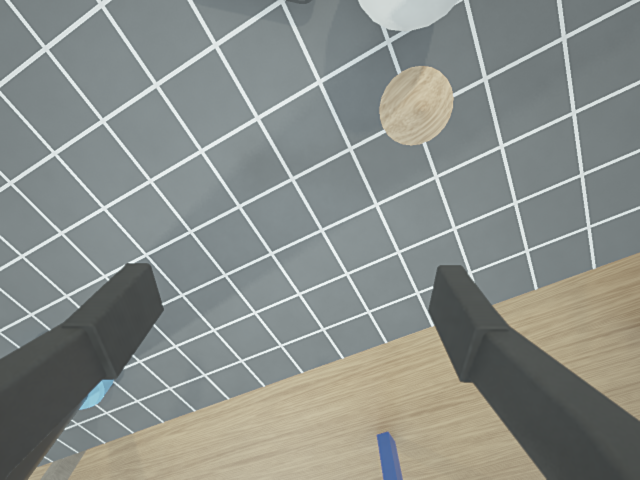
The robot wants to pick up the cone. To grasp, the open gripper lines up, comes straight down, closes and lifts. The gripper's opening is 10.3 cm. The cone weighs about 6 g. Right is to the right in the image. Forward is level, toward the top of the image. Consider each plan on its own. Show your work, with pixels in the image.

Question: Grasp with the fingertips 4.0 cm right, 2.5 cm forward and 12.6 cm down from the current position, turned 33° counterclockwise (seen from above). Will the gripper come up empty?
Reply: Open fingertips: (304, 190) and (433, 108)
Their height above the table: 0.5 cm
Way in: a finger hits the cone at (433, 101).
Answer: Yes.

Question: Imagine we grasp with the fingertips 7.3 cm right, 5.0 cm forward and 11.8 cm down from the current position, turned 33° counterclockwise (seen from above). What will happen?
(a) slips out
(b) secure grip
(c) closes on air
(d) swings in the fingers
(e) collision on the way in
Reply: Open fingertips: (350, 159) and (499, 64)
Their height above the table: 1.3 cm
Way in: clear.
The fingers overlap it by 0.2 cm from their tips.
They meet a corner or a slope.
That's too steep for friction to hold.
Answer: a
